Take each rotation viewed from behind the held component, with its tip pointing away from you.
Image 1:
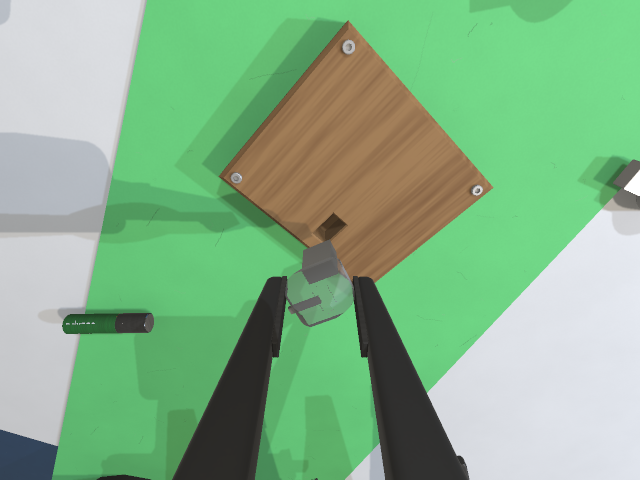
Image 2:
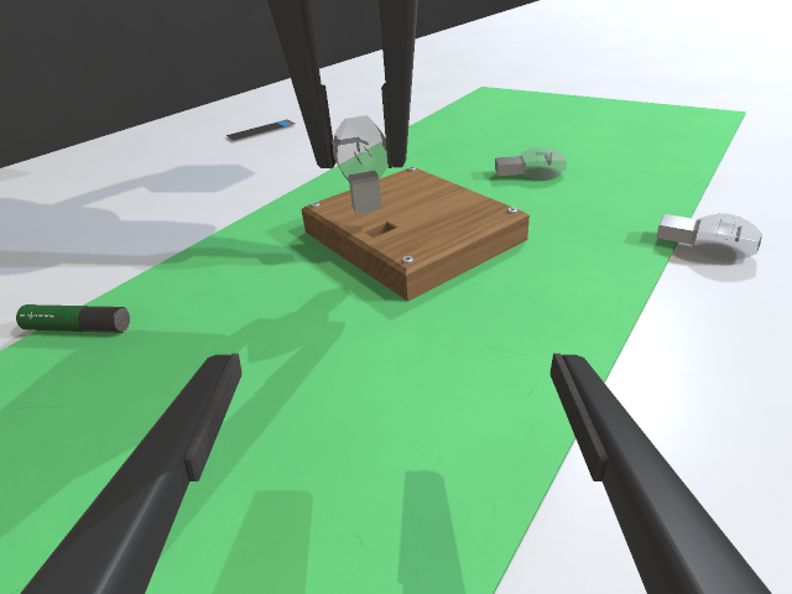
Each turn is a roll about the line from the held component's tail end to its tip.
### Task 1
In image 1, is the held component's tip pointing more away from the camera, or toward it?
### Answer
away
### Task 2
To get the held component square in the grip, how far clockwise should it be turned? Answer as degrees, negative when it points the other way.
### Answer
25
